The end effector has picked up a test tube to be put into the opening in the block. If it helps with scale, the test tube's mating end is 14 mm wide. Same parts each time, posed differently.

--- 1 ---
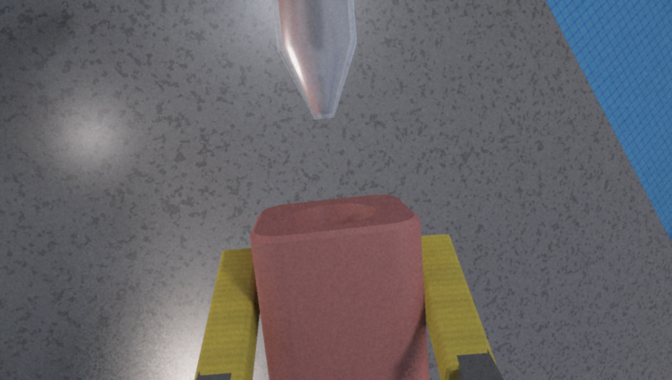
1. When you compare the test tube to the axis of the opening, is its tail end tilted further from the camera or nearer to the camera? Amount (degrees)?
0 degrees

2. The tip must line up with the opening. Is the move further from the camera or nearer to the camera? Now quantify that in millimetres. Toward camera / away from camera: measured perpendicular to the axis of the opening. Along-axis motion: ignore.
0.0 mm

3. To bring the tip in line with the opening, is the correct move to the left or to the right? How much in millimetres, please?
0.0 mm

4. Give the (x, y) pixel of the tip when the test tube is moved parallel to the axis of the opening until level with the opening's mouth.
(333, 213)

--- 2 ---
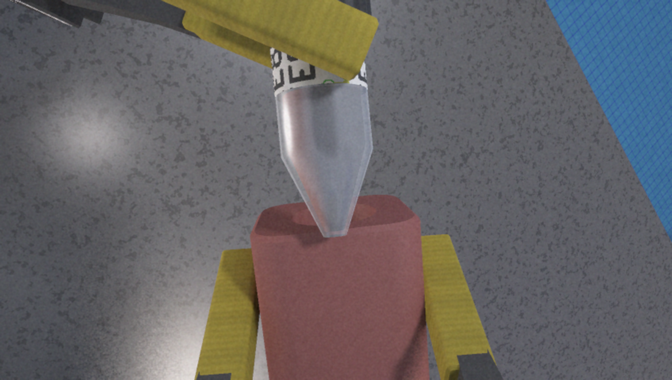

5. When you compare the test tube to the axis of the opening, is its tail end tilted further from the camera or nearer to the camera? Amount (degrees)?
10 degrees further

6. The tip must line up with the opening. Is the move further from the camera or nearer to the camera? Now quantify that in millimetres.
16.2 mm further

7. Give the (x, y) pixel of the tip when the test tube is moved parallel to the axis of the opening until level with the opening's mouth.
(335, 238)

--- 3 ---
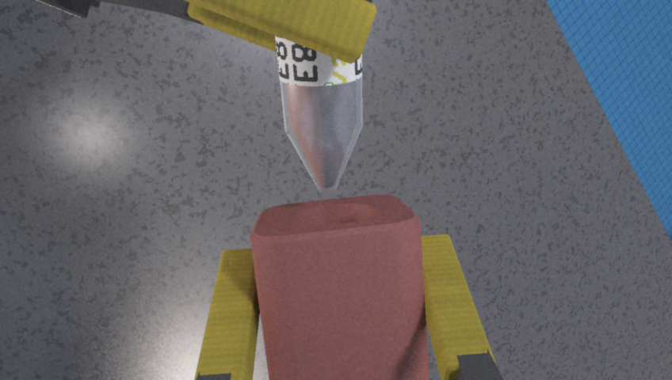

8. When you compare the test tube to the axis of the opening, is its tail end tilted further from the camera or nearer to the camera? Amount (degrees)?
17 degrees nearer

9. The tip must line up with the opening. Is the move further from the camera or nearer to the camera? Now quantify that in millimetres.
2.6 mm nearer

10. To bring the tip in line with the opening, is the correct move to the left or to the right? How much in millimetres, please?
0.7 mm right

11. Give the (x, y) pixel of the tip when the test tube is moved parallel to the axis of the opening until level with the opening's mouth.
(329, 210)

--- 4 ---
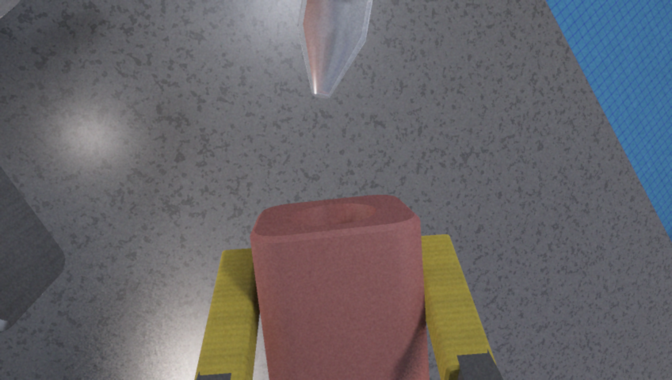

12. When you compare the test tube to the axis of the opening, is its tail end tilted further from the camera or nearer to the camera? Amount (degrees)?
10 degrees further

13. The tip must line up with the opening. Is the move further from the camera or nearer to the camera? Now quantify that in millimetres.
9.2 mm nearer

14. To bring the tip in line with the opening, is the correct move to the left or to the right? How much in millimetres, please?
0.2 mm right

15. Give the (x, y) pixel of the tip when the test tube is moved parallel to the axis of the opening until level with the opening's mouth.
(331, 203)

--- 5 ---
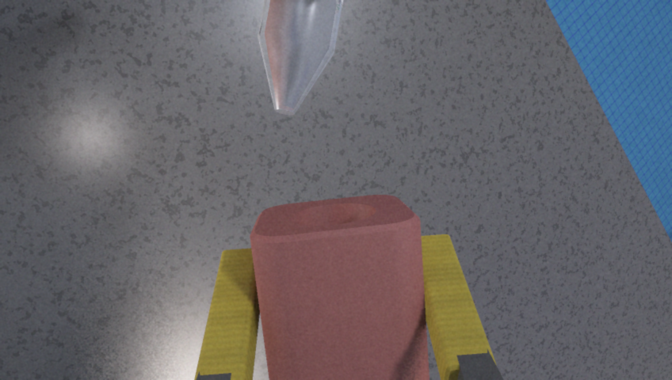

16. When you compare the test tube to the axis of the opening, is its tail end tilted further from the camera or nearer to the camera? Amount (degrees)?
14 degrees further

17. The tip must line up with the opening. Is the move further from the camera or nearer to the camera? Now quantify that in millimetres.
0.0 mm

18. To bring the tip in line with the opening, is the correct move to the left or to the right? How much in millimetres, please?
7.0 mm right

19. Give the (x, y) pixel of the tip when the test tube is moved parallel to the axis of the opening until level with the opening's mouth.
(296, 217)

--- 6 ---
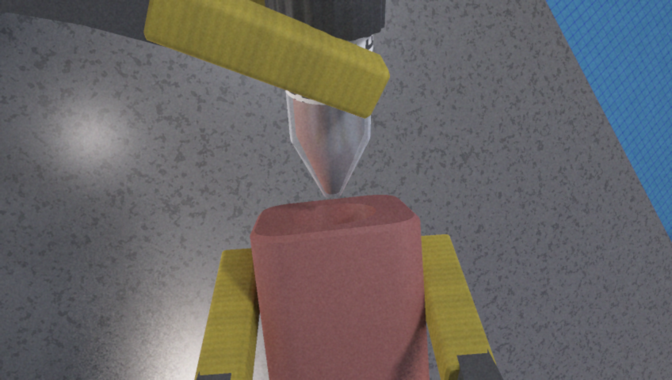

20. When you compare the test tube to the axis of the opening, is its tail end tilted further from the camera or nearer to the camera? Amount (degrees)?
25 degrees nearer

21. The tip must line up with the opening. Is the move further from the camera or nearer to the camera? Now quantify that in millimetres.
1.8 mm nearer

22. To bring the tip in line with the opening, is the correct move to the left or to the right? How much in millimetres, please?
0.2 mm left

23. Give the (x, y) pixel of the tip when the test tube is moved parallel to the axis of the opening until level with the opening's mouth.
(334, 211)

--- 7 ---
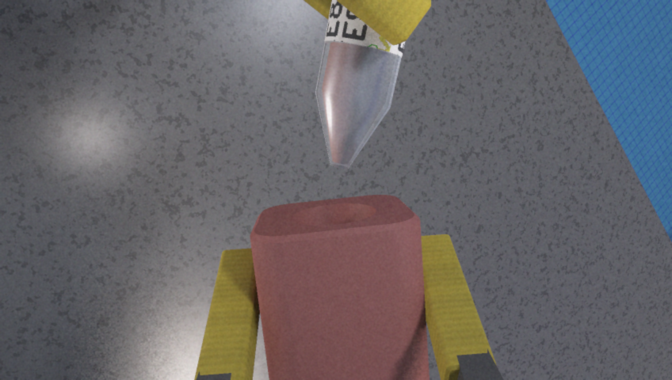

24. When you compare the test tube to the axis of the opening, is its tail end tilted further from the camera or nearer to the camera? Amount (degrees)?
2 degrees nearer

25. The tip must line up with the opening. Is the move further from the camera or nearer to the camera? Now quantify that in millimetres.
1.8 mm nearer

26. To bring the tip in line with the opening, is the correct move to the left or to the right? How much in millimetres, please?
1.9 mm left

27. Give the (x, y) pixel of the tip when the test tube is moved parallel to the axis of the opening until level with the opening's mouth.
(343, 210)

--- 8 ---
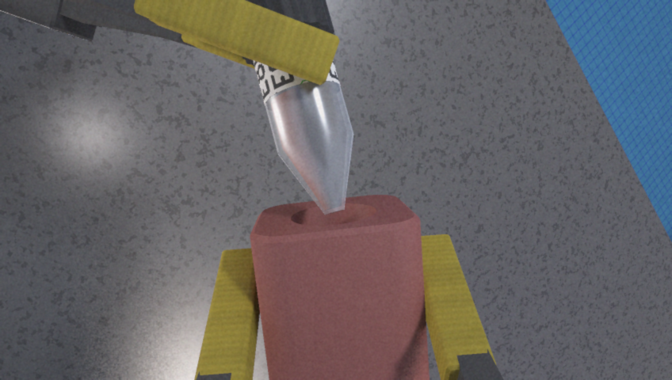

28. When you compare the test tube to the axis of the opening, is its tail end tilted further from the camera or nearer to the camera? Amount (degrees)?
16 degrees further

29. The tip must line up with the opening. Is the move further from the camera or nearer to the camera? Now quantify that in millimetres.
5.5 mm further

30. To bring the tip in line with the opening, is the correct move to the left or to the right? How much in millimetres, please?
0.2 mm left

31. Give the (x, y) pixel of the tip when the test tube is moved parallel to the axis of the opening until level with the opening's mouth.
(335, 220)
